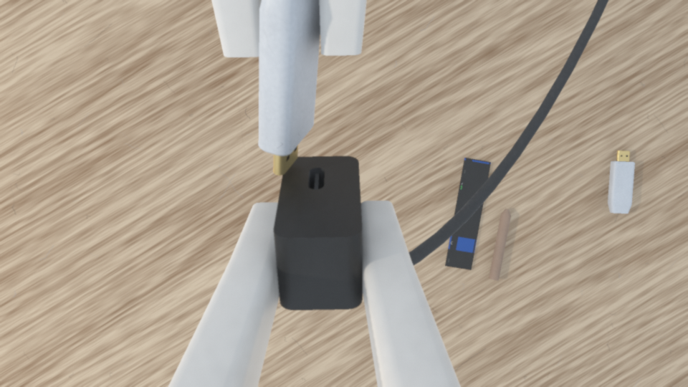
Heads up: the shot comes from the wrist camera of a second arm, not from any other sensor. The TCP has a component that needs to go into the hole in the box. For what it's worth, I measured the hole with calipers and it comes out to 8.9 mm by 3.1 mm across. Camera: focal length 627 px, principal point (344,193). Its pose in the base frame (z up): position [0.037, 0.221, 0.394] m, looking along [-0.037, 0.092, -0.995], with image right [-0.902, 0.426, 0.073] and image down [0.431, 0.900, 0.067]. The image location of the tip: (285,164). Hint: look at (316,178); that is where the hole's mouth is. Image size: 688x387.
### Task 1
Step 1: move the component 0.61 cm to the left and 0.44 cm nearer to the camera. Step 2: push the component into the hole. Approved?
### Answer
No. That move goes the wrong way. Tilt the component's tail end 5° to the left and 9° further from the camera, pivoting on its tip. Twist it 21° anticlockwise, as seen from its tail end. Move the component 0.61 cm to the right and 0.44 cm nearer to the camera. Then push it straight in.
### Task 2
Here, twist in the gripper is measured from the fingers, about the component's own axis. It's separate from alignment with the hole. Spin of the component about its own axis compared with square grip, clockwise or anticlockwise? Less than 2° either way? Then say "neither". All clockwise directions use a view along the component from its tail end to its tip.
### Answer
Clockwise
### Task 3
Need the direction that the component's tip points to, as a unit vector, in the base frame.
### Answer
[0.39, 0.72, -0.57]
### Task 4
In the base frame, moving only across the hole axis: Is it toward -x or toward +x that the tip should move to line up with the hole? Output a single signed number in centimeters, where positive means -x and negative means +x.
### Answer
0.49
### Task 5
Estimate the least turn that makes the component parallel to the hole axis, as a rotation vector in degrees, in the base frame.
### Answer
[9, -1, 5]
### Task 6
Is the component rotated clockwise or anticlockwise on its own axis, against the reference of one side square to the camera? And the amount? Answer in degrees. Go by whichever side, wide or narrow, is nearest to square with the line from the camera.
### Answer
24° clockwise
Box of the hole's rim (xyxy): [308, 167, 324, 189]
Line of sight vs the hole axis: 61°
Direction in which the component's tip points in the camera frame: [-0.09, 0.78, 0.62]
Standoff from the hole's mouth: 0.11 cm
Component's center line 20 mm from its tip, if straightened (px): (278,70)
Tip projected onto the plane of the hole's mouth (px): (285,169)
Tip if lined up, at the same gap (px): (316,173)
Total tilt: 10°
